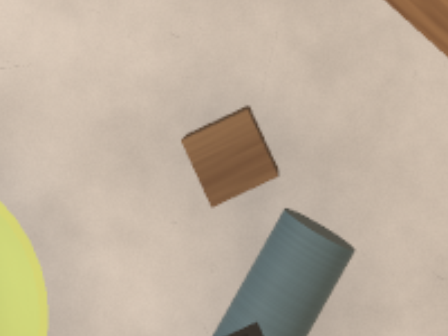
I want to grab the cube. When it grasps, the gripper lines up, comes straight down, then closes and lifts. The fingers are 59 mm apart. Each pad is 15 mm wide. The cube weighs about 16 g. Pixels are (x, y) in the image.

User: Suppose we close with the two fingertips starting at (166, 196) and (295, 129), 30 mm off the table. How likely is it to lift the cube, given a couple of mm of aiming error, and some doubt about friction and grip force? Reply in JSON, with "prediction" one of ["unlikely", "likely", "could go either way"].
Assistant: {"prediction": "could go either way"}
